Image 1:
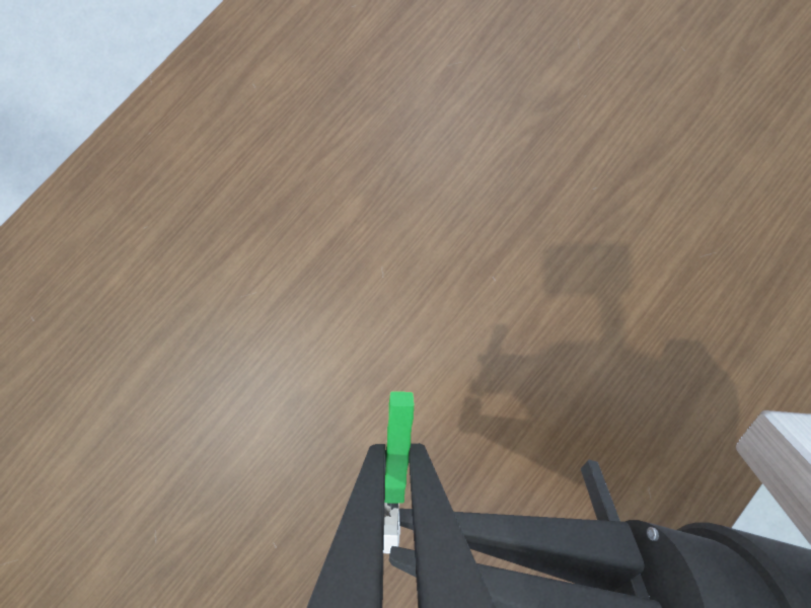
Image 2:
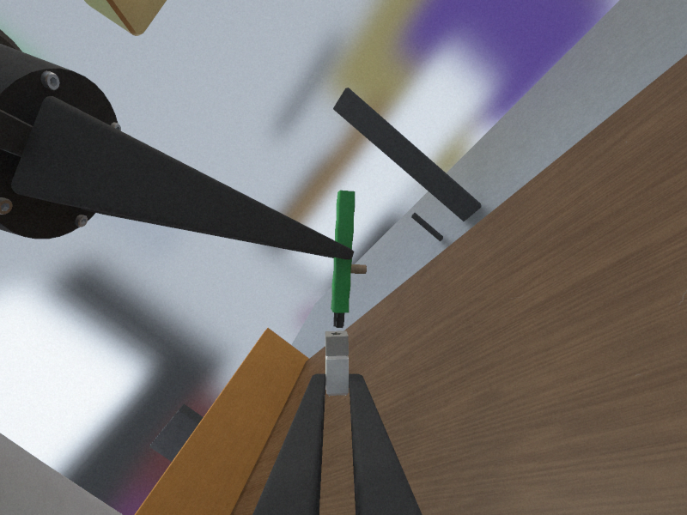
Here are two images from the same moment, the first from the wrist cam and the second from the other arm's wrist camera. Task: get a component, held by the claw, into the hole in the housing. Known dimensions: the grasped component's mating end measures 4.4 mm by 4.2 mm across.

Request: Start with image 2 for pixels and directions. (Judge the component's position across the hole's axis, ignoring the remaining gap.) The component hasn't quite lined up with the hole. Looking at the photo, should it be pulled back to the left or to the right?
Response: It should be pulled back to the left.
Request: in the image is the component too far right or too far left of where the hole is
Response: too far right
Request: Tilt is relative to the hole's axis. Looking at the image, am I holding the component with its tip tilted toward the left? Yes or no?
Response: Yes
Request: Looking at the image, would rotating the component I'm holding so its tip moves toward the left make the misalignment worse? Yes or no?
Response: Yes
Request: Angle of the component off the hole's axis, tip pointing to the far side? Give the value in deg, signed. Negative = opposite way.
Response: 4
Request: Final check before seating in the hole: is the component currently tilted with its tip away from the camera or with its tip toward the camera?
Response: It is tilted with its tip 4° away from the camera.
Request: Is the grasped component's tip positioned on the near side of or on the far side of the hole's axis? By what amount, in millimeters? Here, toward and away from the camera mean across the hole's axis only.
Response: Near side, 3 mm
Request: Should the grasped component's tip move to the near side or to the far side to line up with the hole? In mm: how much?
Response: Far side, 3 mm
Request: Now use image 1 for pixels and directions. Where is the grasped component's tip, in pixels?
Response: [393, 505]
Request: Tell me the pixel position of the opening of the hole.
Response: [385, 511]
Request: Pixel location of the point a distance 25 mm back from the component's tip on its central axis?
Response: [396, 461]
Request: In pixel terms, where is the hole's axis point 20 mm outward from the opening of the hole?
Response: [383, 481]
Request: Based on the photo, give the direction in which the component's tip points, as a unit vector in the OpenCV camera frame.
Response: [-0.05, 0.87, 0.49]
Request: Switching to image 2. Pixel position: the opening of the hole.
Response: [336, 333]
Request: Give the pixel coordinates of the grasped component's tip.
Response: [338, 326]
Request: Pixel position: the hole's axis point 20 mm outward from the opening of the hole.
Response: [335, 285]
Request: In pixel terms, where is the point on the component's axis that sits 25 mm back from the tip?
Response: [342, 265]
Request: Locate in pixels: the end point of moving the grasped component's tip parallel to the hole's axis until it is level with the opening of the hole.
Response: [339, 335]
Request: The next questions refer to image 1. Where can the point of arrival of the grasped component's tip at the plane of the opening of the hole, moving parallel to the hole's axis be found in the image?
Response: [393, 509]
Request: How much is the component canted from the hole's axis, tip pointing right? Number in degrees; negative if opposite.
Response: -5
